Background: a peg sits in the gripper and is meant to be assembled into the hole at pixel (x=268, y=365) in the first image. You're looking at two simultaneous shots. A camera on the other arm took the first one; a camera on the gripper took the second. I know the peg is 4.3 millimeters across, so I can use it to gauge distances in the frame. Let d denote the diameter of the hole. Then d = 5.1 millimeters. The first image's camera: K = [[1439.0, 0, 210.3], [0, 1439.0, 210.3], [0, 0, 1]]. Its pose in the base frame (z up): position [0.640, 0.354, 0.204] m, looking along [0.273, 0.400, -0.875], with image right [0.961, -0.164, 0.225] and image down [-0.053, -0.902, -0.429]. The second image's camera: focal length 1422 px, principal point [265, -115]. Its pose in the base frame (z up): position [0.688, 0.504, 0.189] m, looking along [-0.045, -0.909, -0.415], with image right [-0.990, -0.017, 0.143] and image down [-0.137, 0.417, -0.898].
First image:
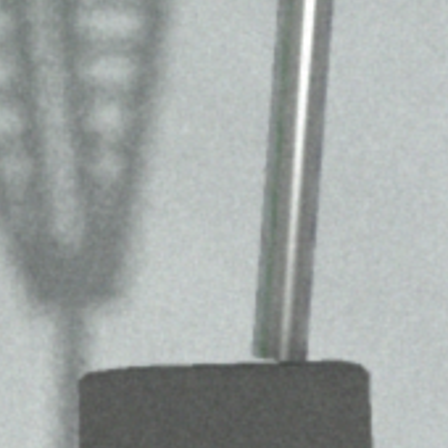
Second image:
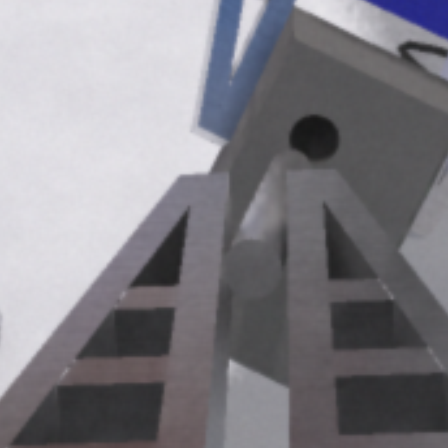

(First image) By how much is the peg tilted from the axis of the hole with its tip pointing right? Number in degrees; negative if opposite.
-6

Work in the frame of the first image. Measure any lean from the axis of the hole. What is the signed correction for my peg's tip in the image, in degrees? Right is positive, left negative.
6°

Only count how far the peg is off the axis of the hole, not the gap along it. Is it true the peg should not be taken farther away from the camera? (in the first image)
Yes

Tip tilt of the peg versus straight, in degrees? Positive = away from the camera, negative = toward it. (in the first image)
+4°

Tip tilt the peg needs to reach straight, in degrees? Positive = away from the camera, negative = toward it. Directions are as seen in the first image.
-4°
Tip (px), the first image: [279, 358]
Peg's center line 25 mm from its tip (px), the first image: [303, 32]
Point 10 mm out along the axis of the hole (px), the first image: [263, 229]
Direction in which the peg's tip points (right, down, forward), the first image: [-0.08, 1.00, -0.02]
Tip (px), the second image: [290, 170]
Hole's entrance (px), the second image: [314, 139]
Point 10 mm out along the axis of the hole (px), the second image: [316, 167]
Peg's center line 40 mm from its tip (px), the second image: [253, 265]
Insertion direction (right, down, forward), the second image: [0.02, -0.08, 1.00]
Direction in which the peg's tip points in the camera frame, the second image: [0.08, 0.03, 1.00]
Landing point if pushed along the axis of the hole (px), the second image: [290, 169]
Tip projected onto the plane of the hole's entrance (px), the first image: [279, 364]
